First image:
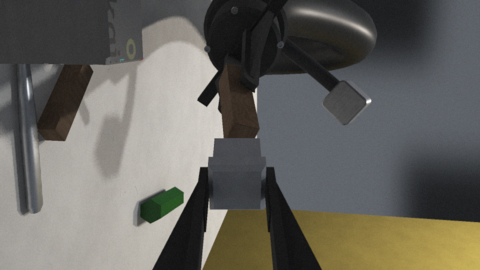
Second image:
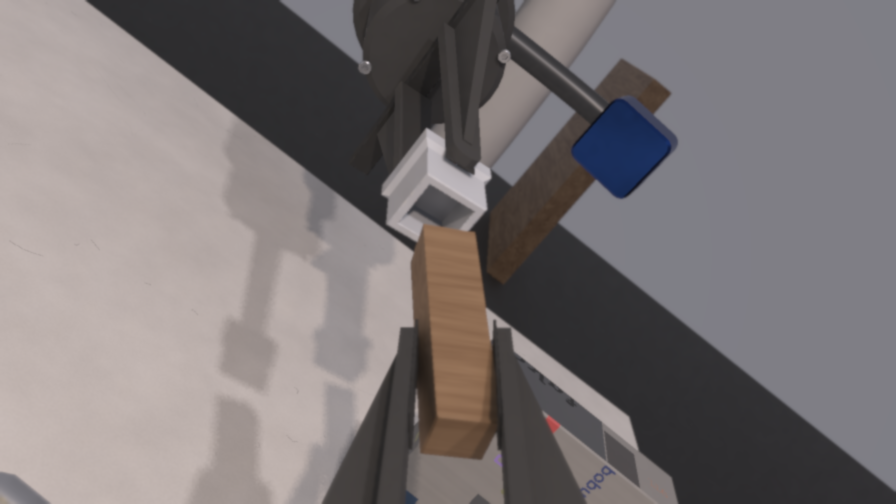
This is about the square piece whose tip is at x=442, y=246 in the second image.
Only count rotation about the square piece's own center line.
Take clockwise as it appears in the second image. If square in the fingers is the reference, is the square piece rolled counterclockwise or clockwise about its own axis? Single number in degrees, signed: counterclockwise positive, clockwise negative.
-16
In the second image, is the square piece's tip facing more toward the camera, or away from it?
Away
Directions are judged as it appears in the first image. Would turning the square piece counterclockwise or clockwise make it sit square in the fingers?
Clockwise
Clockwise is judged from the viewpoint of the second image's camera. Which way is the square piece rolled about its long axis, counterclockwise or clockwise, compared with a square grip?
Clockwise
